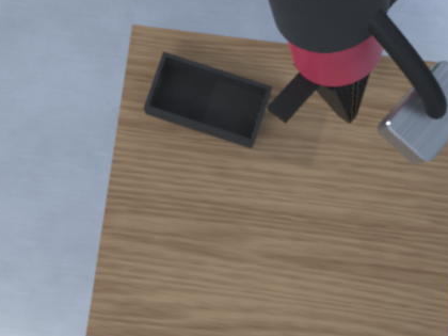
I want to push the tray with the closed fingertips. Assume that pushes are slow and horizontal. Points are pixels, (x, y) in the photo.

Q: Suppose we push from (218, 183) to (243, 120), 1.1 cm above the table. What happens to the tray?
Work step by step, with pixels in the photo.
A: In the photo, it goes mostly up.
The center of mass is at (207, 101).
The push's line passes right of the center of mass.
Pushing up, right of the center of mass, turns it counterclockwise.
Answer: It slides, and turns counterclockwise by about 30° (seen from above).
